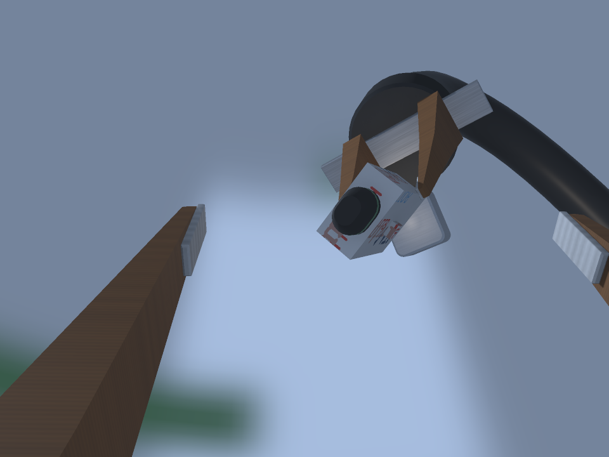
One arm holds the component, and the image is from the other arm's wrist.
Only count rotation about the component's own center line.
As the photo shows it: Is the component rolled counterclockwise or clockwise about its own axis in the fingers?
counterclockwise
